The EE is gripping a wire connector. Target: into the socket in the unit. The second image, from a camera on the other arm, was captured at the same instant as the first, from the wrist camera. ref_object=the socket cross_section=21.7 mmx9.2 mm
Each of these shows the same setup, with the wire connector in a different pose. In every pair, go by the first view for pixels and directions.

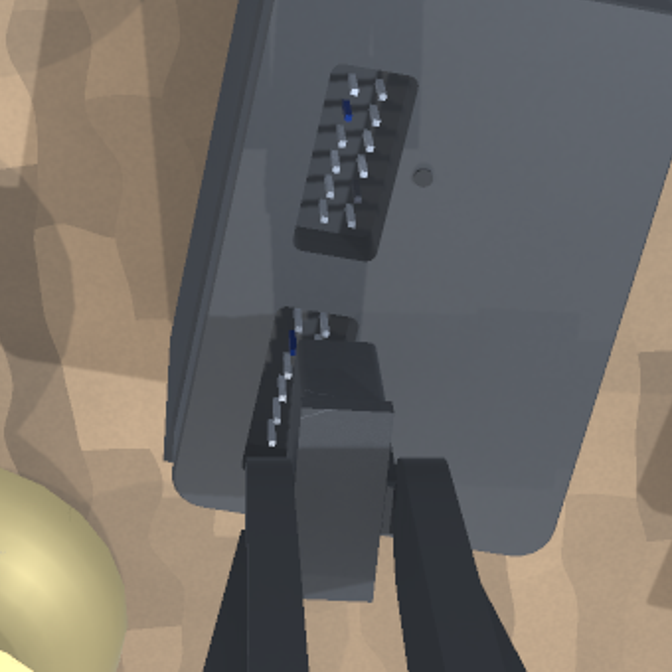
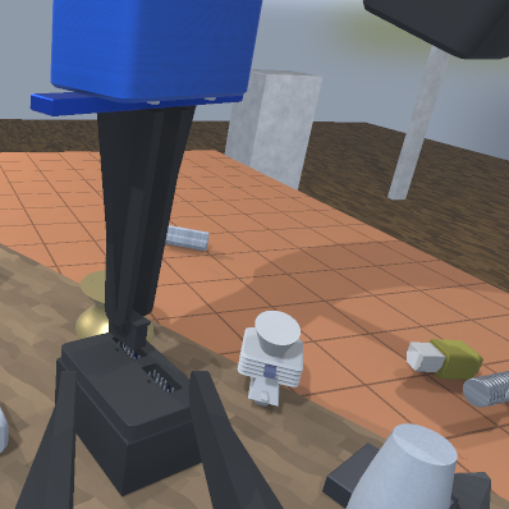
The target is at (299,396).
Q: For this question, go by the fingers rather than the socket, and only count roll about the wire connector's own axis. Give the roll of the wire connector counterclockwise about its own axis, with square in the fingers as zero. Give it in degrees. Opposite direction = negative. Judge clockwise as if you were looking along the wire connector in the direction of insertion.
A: -3
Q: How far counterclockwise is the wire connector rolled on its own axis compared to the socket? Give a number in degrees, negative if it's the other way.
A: 7
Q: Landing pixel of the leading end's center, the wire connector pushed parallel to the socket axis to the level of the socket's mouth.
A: (325,395)
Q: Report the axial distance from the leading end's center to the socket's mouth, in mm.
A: 5.9

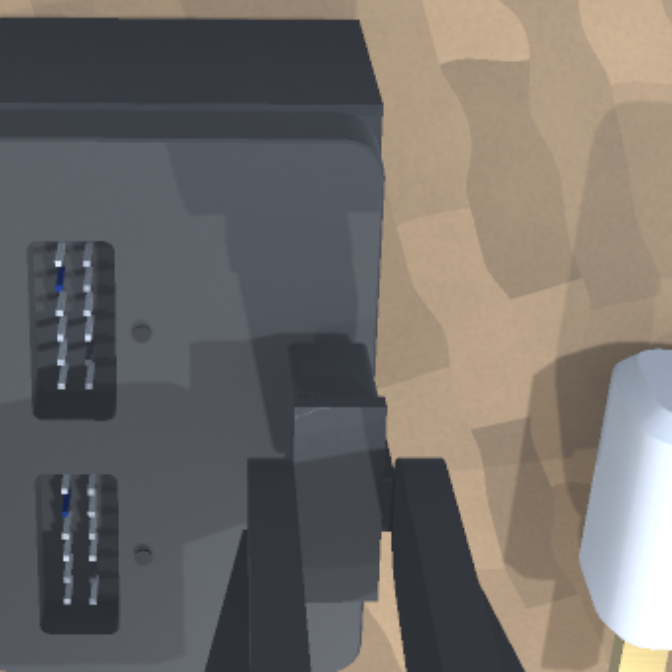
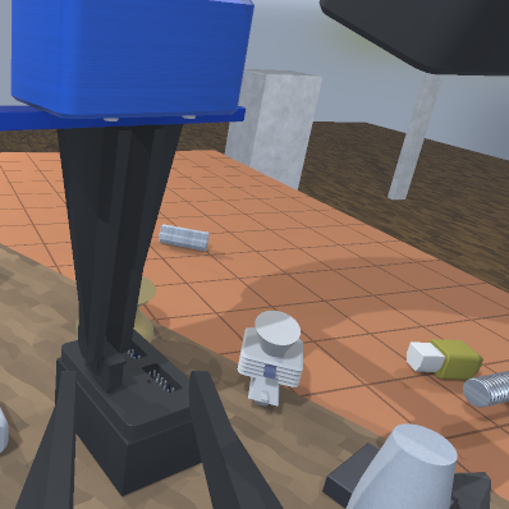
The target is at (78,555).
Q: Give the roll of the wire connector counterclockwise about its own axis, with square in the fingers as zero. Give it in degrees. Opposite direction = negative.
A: 0
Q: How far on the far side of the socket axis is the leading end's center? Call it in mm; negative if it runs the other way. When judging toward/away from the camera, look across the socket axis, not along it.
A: -18.7
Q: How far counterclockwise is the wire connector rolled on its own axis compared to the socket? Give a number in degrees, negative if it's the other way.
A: 0
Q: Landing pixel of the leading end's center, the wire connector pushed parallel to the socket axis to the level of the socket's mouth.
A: (322,414)
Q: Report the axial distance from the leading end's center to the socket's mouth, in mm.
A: 2.7

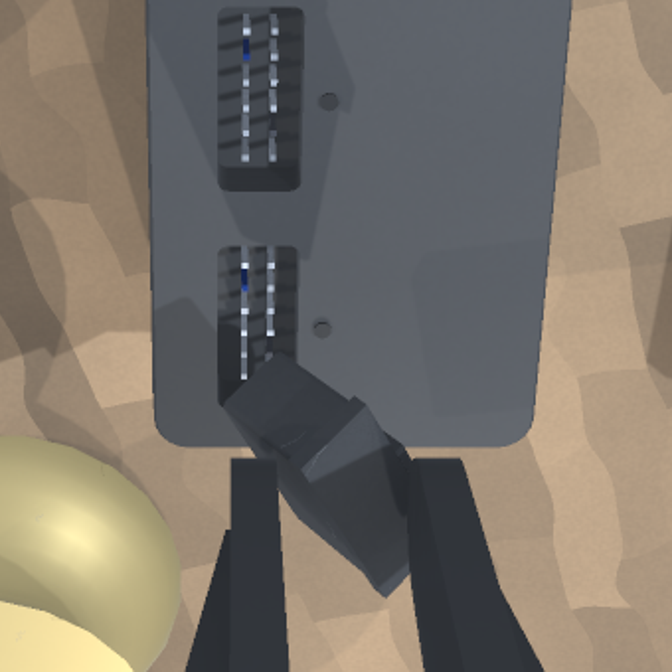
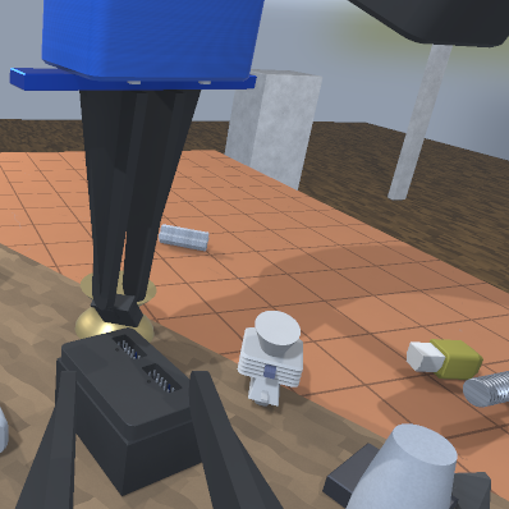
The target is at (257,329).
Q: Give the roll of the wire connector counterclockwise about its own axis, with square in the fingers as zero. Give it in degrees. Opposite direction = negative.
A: 30
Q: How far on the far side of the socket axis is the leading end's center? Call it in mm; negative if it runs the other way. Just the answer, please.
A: 3.7
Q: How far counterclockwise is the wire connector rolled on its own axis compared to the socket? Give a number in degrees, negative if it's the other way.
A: 29
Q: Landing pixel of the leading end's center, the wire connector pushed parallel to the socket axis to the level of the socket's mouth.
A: (283,355)
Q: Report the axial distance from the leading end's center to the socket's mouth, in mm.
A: 15.7

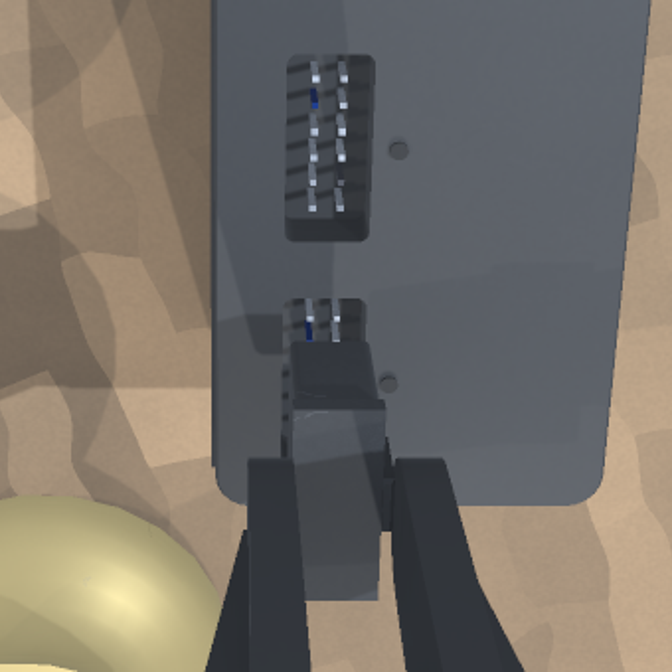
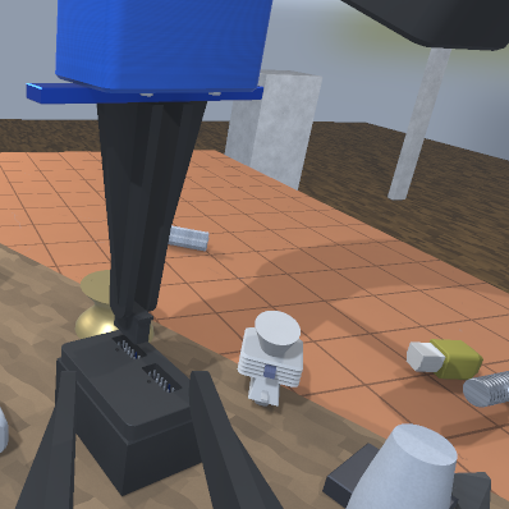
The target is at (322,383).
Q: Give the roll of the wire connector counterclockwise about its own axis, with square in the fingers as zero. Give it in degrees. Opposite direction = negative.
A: 0
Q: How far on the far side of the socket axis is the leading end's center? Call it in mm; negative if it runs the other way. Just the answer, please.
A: 0.0
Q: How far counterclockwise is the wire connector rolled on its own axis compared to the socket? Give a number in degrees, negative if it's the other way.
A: 0
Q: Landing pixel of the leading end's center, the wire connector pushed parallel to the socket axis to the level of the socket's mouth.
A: (322,383)
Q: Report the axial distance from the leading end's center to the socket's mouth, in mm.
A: 8.3
